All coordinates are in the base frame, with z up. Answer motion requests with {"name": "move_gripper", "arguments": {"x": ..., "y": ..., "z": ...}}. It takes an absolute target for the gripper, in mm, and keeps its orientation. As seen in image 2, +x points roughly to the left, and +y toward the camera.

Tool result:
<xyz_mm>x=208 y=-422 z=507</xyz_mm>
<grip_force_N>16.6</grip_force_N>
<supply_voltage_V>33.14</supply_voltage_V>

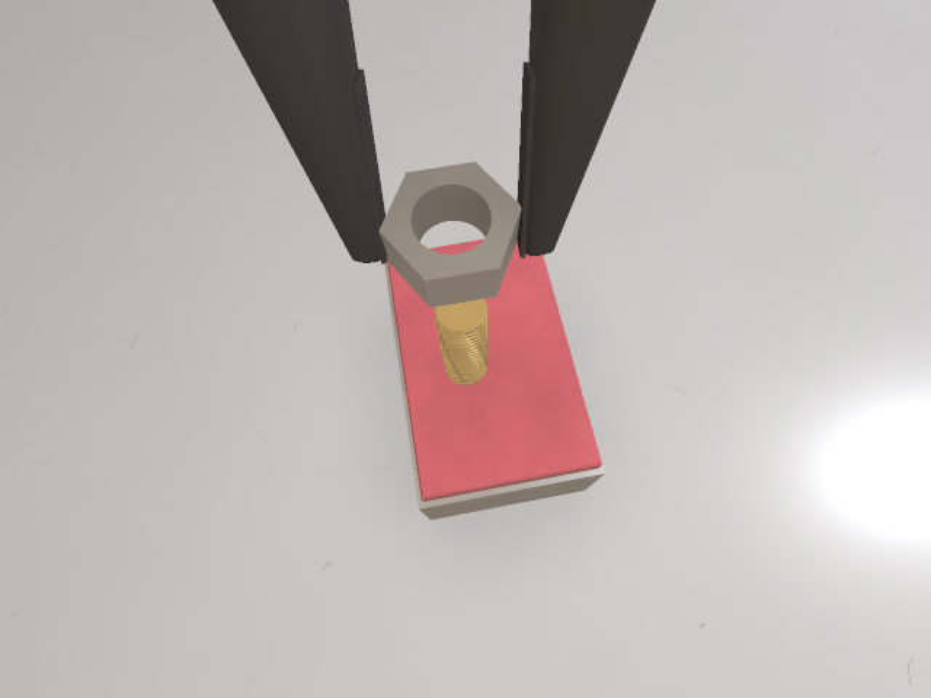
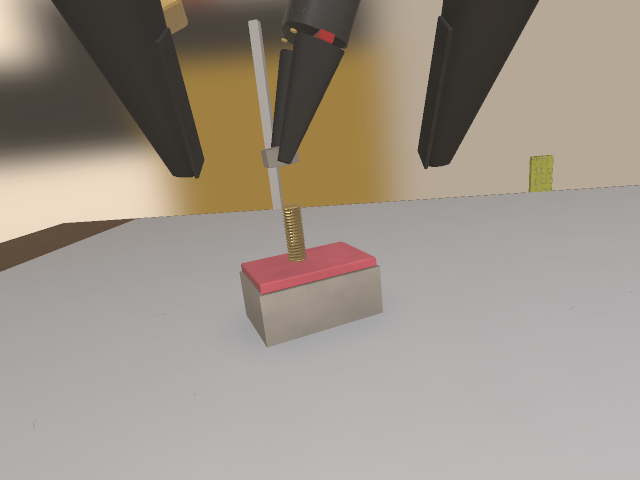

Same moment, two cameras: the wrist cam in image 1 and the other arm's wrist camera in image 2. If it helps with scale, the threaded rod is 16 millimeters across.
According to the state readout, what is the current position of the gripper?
x=208 y=-422 z=507

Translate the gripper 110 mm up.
{"name": "move_gripper", "arguments": {"x": 208, "y": -422, "z": 617}}
